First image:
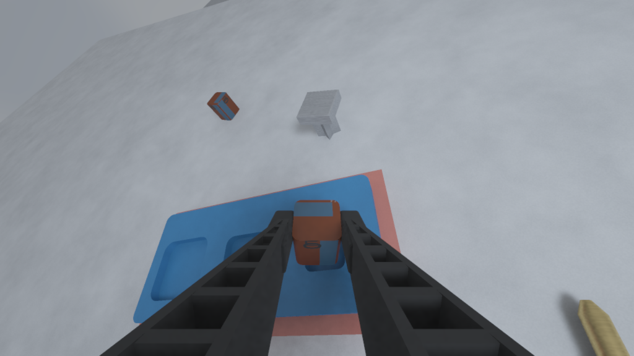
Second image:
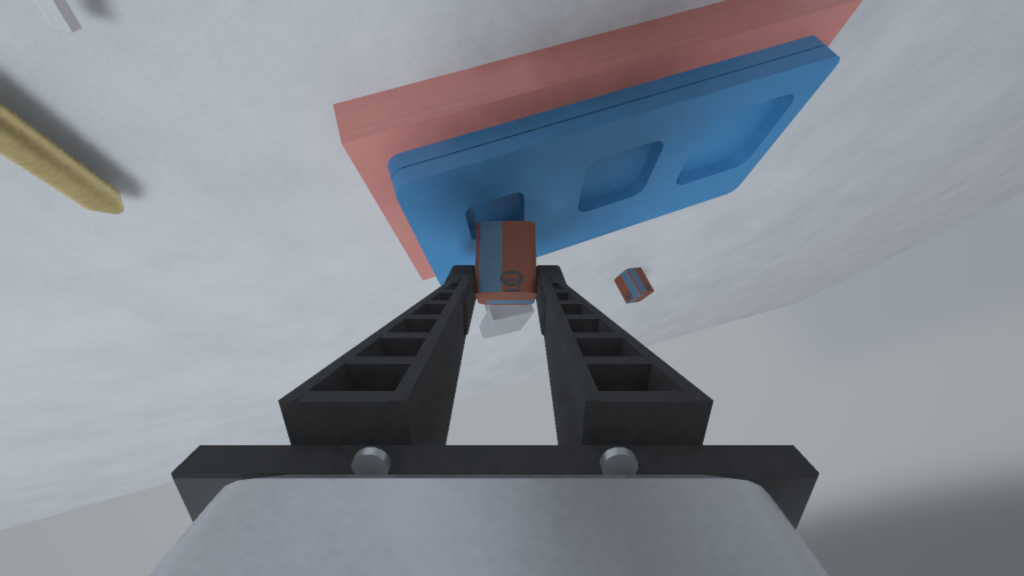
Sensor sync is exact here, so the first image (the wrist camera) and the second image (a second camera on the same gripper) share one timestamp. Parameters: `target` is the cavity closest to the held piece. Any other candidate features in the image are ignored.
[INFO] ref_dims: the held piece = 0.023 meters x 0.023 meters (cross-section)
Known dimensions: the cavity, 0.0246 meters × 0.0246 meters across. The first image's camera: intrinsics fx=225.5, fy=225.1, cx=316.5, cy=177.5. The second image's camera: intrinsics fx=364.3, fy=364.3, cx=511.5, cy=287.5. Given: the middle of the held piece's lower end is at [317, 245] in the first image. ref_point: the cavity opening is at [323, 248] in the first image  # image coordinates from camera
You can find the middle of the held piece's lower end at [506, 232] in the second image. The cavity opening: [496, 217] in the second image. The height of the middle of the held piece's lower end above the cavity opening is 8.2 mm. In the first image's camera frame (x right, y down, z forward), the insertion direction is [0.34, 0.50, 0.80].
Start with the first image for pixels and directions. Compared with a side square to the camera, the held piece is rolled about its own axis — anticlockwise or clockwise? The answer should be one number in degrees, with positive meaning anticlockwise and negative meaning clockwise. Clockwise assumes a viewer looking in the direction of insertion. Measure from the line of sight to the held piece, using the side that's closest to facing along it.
0

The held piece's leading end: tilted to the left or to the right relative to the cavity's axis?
left

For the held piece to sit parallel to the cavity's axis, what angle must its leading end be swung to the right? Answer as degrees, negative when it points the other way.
19

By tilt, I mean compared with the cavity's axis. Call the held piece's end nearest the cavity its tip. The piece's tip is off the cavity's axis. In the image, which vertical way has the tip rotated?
Down

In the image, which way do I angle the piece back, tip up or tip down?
Tip up

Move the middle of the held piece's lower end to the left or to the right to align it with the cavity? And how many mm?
right, 1 mm

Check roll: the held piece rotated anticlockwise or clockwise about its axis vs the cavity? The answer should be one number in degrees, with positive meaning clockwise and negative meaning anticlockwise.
0
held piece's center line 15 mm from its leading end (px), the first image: [317, 231]
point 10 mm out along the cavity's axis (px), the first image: [318, 244]
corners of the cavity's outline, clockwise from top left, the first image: [304, 231], [341, 225], [345, 268], [304, 272]
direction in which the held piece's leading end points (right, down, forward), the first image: [0.00, 0.68, 0.73]
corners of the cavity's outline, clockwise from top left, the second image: [463, 208], [524, 189], [524, 225], [472, 242]
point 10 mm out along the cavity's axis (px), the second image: [504, 237]
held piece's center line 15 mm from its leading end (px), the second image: [506, 268]
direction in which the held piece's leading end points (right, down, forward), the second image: [0.00, -0.97, 0.24]
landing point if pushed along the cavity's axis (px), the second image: [499, 217]
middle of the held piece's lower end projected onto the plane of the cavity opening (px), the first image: [321, 248]
